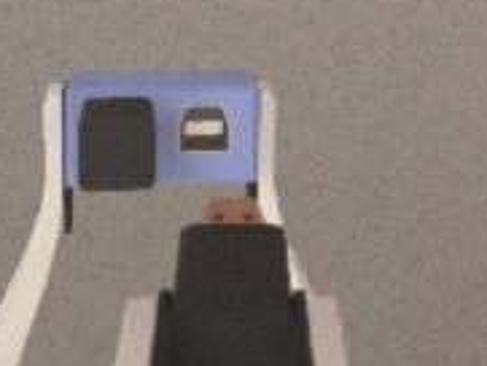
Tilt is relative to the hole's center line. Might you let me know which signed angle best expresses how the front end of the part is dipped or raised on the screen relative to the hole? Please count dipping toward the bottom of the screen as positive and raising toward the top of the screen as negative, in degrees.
-10°
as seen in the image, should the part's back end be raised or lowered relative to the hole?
it should be raised.
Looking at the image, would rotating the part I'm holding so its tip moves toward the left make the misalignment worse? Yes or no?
No
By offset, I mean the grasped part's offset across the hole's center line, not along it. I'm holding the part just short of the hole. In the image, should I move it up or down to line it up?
up
